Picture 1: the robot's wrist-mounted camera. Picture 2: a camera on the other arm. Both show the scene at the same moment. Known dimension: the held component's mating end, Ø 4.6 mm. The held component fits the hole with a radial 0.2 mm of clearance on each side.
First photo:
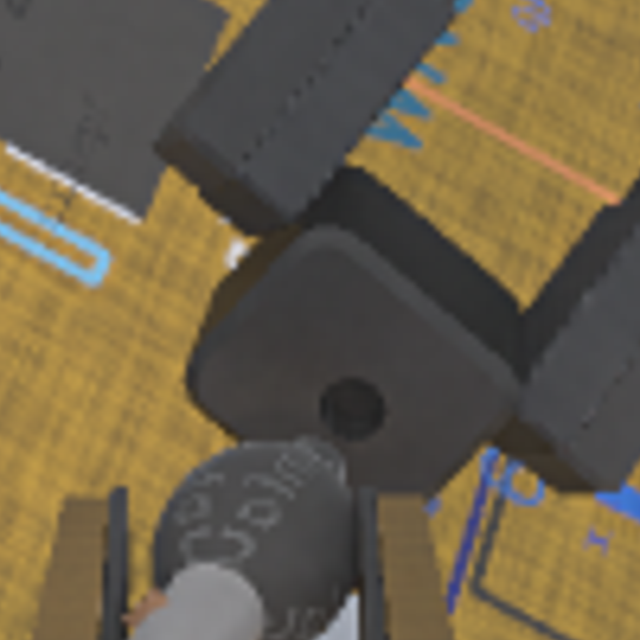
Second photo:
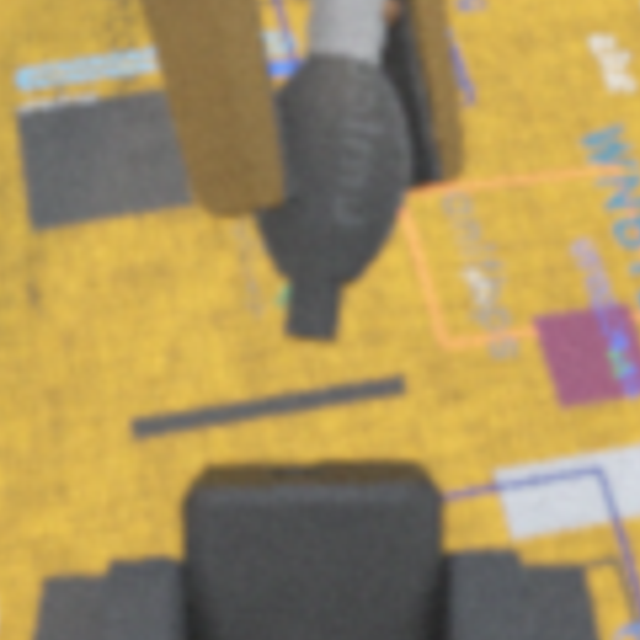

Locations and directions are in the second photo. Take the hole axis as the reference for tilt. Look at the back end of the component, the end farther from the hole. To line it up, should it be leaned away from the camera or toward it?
Toward it

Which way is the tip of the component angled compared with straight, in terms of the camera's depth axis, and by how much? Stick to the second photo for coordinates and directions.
Toward the camera, 7°

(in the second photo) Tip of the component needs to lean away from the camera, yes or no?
Yes

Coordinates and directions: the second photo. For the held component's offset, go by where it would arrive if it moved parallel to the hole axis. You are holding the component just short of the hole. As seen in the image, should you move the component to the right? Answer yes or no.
No

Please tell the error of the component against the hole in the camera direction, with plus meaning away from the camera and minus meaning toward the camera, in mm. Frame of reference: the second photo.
+1.2 mm

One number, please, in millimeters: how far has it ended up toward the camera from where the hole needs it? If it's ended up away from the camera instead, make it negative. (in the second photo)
-1.2 mm

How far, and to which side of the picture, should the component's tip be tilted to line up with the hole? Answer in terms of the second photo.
8° to the right

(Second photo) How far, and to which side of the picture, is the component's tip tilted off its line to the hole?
8° to the left
